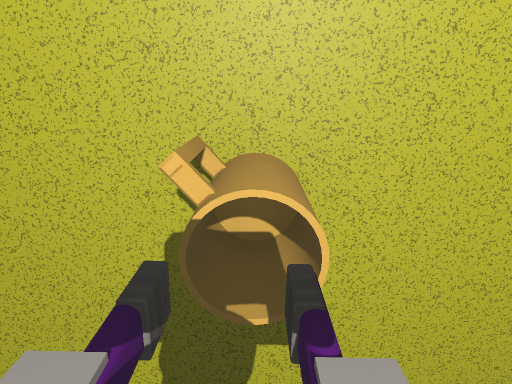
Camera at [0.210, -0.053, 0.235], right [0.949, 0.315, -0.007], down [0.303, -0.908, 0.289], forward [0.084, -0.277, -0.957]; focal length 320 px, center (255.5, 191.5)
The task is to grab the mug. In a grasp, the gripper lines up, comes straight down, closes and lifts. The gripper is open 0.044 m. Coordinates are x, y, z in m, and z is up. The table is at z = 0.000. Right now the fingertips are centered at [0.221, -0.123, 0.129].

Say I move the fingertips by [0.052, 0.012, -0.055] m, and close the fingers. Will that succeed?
Yes.

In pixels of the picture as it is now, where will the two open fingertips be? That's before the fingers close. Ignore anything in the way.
[293, 238] and [374, 240]

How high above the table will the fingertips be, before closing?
0.074 m
